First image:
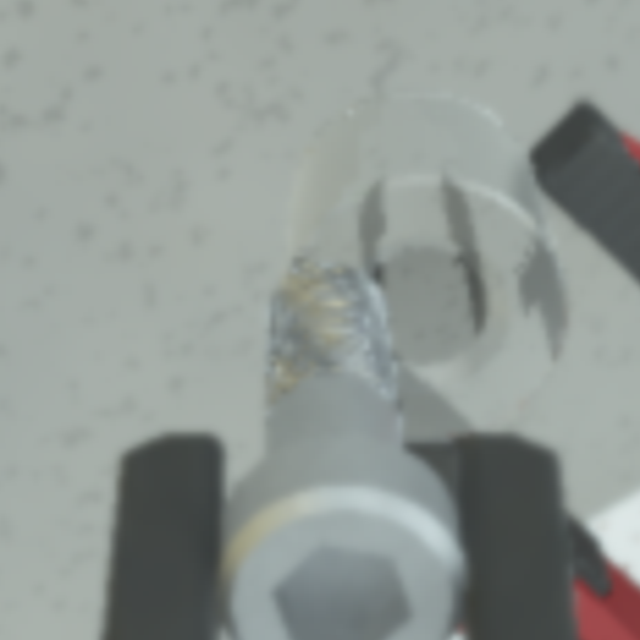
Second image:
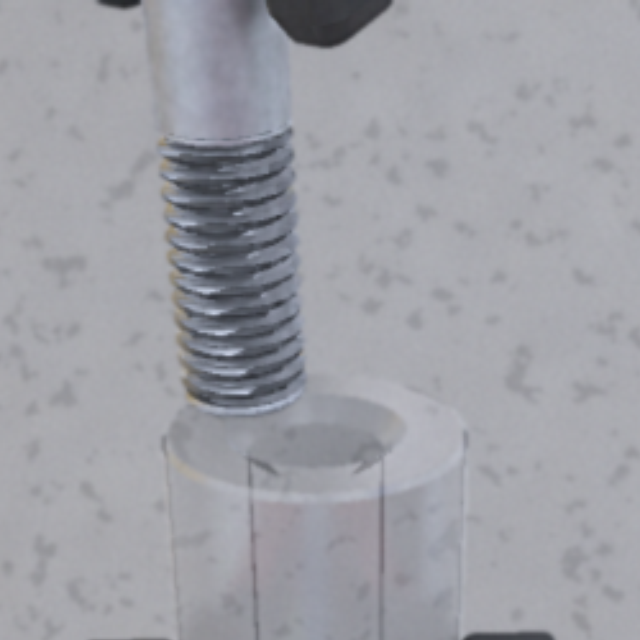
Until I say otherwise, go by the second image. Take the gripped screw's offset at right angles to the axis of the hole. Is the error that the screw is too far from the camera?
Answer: Yes
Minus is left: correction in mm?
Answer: 4.2 mm
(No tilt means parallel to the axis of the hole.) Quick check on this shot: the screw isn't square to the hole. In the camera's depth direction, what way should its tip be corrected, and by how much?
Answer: Toward the camera, 4°
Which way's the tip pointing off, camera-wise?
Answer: Away from the camera.
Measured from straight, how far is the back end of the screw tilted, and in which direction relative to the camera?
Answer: 4°, toward the camera
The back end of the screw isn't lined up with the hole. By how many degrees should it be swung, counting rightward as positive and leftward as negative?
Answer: +2°
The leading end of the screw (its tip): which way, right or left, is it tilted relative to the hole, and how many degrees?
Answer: Right, 2°
